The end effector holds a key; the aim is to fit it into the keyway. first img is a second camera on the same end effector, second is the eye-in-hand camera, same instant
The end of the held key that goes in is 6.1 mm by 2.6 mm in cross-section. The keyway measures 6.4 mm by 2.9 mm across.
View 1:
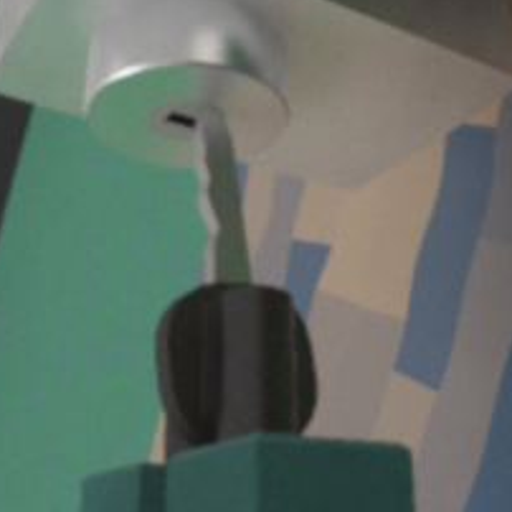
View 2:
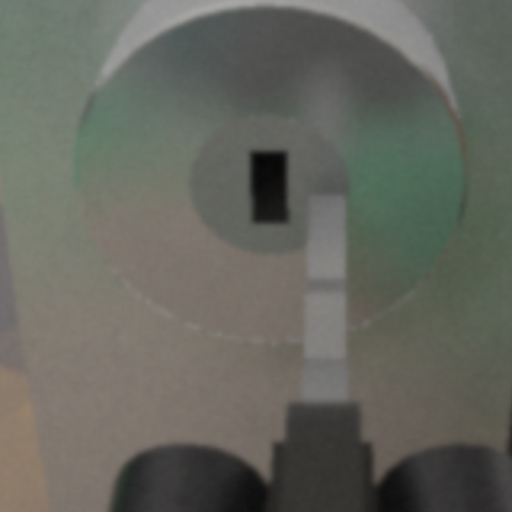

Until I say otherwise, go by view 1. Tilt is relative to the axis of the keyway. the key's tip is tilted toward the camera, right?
yes

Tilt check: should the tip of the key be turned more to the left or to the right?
right

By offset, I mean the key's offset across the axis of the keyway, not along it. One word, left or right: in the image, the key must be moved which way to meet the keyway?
left

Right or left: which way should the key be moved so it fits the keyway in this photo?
left

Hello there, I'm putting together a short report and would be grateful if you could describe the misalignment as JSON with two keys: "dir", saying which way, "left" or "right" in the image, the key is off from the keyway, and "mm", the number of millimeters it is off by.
{"dir": "right", "mm": 2.8}

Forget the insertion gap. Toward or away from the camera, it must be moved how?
Away from the camera
